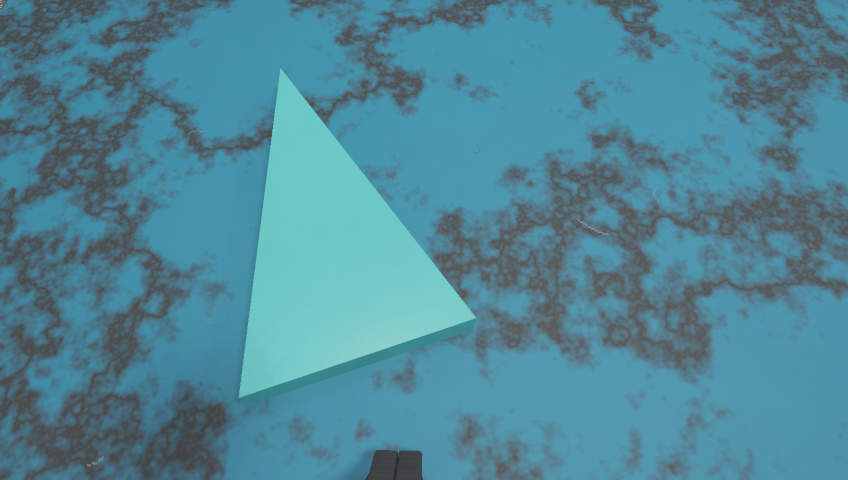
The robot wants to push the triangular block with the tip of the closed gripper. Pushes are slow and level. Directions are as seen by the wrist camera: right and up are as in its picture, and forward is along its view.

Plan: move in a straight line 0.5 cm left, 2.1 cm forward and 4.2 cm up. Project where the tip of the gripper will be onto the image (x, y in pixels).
(385, 310)

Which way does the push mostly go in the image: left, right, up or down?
up

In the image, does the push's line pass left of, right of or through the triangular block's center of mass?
Right of it

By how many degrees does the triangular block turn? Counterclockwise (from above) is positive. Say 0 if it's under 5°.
6

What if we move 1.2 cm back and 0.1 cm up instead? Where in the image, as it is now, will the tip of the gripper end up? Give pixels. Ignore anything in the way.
(396, 479)

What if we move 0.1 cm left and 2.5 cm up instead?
(394, 379)

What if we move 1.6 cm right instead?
(454, 462)

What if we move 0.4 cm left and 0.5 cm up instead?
(385, 447)
